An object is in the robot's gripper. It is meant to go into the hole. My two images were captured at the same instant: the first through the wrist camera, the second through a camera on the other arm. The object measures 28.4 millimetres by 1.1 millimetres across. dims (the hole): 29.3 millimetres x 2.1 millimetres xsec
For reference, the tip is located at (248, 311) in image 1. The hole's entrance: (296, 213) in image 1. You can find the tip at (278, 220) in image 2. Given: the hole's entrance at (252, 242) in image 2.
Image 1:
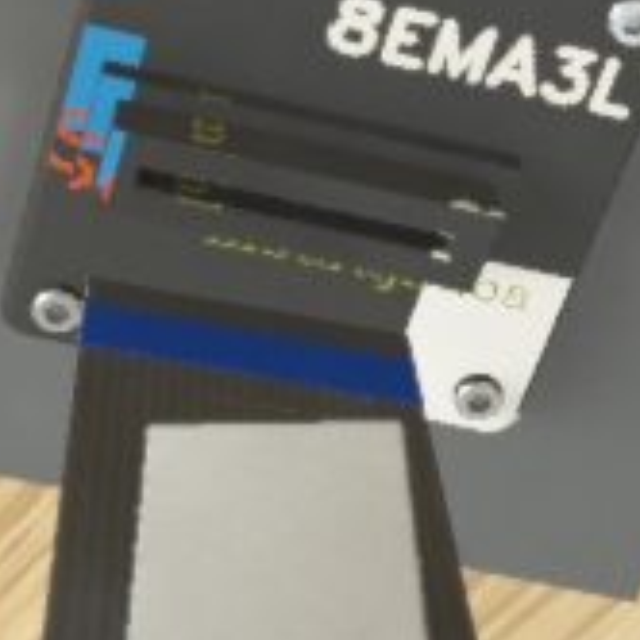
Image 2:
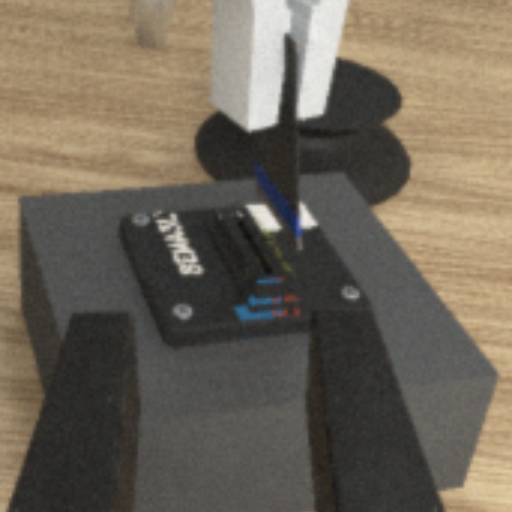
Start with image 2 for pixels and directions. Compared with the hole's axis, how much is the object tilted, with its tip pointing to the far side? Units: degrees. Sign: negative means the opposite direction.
4
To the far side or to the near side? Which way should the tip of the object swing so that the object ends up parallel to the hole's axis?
Near side
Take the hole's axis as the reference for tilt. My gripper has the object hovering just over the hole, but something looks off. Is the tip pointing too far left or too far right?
Too far right.
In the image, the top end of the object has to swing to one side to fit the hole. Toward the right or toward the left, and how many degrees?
Toward the right, 9°
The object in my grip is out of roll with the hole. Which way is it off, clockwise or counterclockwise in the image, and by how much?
Counterclockwise, by 2°.
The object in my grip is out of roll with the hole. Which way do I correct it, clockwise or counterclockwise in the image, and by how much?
Clockwise, by 2°.
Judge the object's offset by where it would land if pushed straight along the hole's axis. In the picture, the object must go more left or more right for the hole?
More left
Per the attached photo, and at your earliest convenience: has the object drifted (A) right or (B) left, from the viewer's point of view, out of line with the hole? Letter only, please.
A
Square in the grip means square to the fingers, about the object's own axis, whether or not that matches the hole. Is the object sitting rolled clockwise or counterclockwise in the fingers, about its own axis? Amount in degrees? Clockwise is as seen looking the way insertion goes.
14° clockwise
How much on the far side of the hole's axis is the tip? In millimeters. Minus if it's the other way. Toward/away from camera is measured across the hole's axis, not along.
-0.7
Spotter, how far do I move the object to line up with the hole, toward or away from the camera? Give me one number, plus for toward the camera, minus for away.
-0.7 mm
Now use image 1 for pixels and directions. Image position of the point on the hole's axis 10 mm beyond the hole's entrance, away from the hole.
(299, 287)
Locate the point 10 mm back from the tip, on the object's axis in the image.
(252, 378)
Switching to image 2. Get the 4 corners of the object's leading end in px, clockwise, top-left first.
(256, 193), (260, 192), (301, 249), (297, 250)
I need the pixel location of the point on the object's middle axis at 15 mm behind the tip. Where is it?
(276, 170)
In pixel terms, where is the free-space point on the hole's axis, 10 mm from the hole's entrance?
(256, 209)
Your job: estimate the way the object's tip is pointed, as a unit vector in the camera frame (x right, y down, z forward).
[0.08, 0.77, 0.63]
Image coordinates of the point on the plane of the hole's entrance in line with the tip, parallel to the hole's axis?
(274, 246)
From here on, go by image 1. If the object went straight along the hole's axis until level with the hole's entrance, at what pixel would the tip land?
(249, 251)
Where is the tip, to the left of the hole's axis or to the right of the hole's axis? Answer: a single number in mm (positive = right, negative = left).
-4.3
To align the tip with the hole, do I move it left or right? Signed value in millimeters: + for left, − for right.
-4.3
